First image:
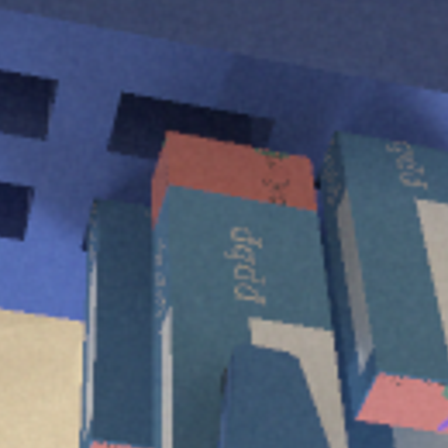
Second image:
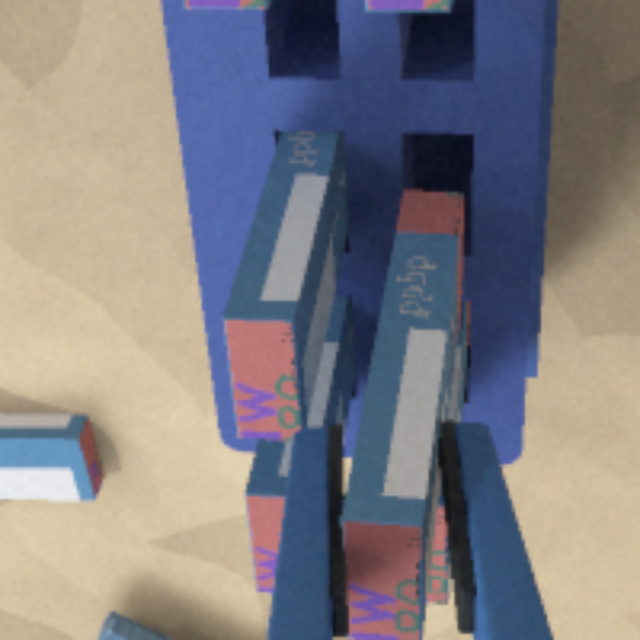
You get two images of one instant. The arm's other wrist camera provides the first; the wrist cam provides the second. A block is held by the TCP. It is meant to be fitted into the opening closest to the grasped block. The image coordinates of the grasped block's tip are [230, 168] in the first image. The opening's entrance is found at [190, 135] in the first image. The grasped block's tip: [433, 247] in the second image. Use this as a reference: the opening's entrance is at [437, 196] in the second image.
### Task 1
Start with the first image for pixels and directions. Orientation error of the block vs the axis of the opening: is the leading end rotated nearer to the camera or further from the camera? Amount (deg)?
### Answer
nearer, 1°
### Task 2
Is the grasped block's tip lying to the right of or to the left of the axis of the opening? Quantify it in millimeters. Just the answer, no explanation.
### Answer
right, 5.2 mm
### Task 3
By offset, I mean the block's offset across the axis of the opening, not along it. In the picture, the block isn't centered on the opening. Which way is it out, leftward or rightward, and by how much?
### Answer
Rightward, 5.2 mm
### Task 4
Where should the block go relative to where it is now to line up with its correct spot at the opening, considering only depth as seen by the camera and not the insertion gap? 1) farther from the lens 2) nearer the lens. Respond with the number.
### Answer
2
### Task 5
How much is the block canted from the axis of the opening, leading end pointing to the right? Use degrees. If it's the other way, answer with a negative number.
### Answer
0
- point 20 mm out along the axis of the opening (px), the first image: [194, 232]
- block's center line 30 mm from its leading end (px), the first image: [241, 328]
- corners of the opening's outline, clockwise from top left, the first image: [121, 91], [275, 119], [255, 177], [106, 151]
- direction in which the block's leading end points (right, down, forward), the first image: [-0.01, -0.70, 0.71]
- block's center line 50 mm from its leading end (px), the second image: [397, 484]
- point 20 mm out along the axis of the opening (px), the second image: [427, 274]
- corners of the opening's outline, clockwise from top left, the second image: [401, 132], [473, 133], [471, 256], [403, 254]
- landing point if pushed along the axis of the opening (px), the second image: [435, 227]
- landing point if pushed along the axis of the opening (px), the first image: [229, 144]
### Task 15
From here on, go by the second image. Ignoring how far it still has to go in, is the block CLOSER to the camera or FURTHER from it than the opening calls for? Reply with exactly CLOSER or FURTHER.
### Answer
FURTHER
